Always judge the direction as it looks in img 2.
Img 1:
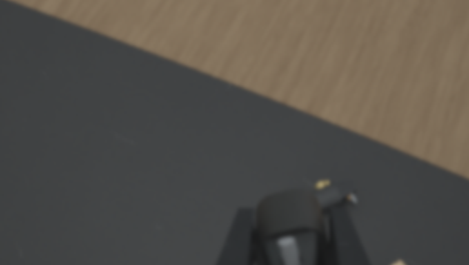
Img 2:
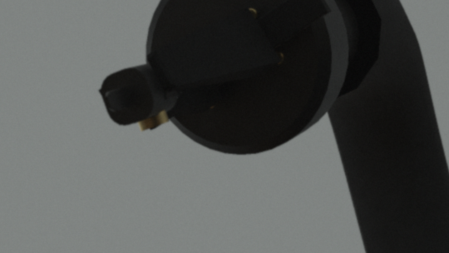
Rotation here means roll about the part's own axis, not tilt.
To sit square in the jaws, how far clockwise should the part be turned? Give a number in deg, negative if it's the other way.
-12.6
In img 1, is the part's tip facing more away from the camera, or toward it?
Away
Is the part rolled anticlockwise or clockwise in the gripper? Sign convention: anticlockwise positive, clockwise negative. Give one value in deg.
-12.6
